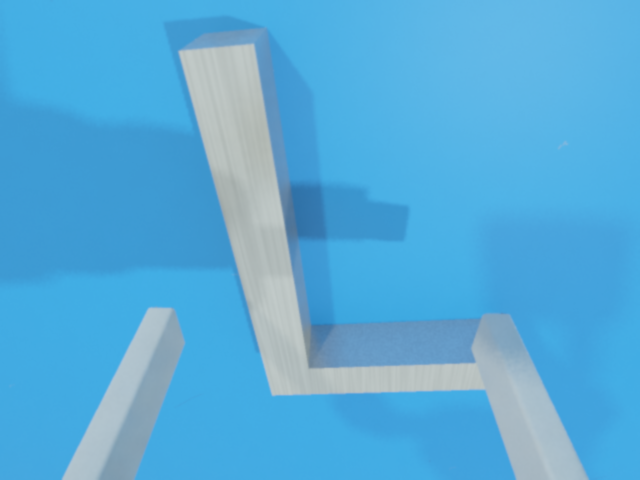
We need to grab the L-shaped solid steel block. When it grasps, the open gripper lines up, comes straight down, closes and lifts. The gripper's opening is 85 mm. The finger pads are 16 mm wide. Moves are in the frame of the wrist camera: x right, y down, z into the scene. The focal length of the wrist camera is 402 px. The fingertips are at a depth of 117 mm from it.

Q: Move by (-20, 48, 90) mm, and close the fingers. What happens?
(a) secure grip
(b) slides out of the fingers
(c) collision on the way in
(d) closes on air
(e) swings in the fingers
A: d

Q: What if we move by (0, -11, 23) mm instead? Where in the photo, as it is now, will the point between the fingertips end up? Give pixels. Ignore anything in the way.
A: (326, 279)
